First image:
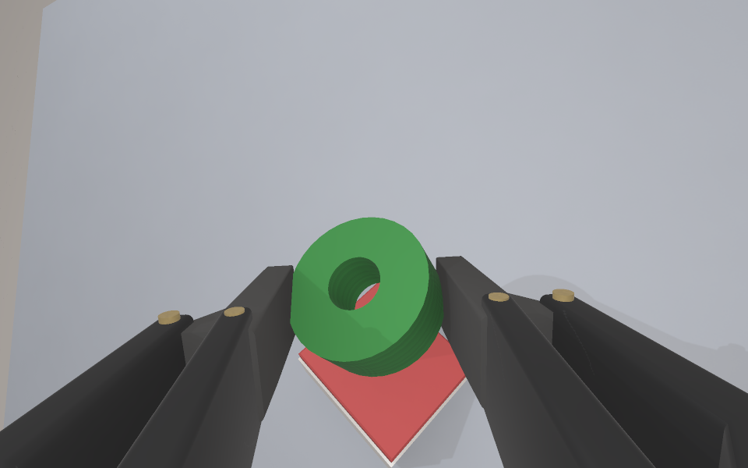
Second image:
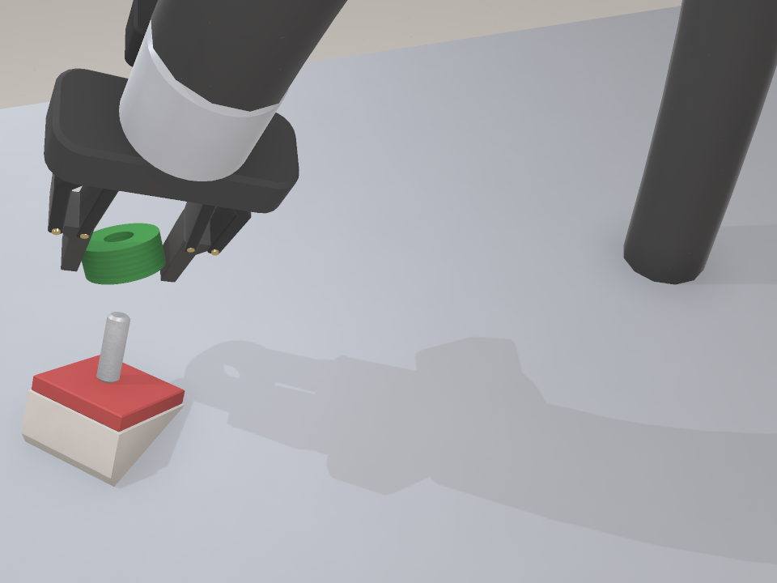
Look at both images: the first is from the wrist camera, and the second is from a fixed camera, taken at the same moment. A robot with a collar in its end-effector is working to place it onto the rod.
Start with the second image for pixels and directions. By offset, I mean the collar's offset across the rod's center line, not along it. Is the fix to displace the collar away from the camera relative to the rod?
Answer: Yes

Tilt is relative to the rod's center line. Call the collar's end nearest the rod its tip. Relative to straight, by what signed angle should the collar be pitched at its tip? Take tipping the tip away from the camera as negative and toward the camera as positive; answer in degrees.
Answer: +4.1°

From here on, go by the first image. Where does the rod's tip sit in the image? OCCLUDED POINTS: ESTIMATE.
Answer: x=381, y=322

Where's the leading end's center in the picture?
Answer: x=377, y=306

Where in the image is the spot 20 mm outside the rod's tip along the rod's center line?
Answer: x=382, y=304

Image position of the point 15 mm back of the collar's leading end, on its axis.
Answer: x=361, y=290

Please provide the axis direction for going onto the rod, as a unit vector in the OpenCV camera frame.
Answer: [0.02, 0.54, 0.84]

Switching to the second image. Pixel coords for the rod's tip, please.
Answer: x=119, y=314

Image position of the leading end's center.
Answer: x=126, y=268

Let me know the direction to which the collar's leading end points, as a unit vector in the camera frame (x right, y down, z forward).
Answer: [0.08, 0.91, 0.41]

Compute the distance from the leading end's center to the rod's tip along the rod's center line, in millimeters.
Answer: 34 mm

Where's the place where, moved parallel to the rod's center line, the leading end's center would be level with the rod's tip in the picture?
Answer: x=117, y=318

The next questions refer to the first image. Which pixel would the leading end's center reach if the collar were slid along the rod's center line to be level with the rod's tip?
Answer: x=377, y=335

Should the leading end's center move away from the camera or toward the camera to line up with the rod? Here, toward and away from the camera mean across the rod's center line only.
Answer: Away
